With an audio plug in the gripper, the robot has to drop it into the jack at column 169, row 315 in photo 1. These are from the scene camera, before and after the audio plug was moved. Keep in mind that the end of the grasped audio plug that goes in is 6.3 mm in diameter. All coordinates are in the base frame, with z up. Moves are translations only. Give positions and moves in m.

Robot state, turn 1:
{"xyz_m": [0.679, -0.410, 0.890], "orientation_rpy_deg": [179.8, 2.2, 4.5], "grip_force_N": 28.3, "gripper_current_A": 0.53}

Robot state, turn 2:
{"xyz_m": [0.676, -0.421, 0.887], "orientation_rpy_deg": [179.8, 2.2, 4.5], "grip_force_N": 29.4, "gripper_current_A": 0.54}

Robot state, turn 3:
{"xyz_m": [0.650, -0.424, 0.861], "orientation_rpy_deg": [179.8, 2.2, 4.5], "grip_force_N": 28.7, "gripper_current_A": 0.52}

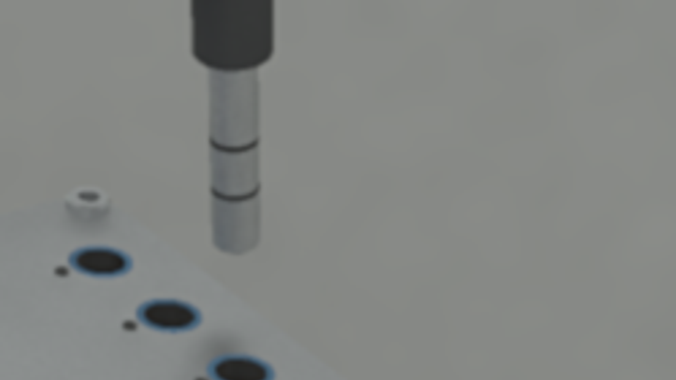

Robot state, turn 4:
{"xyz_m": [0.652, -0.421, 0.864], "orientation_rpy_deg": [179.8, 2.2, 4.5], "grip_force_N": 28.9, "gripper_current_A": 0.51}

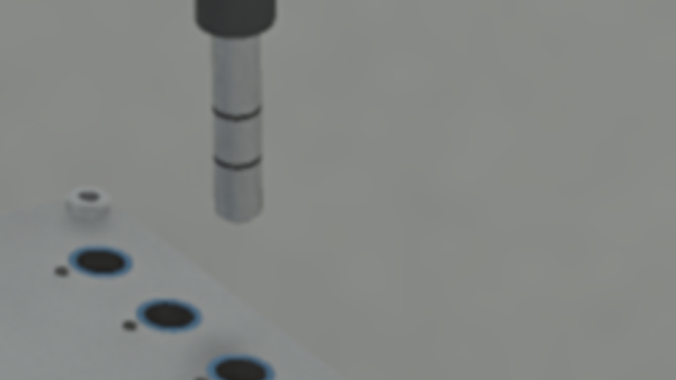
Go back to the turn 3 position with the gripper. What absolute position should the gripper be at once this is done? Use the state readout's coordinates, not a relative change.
[0.650, -0.424, 0.861]
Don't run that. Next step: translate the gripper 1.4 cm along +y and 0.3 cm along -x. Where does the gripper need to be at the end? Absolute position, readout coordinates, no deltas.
[0.649, -0.407, 0.864]
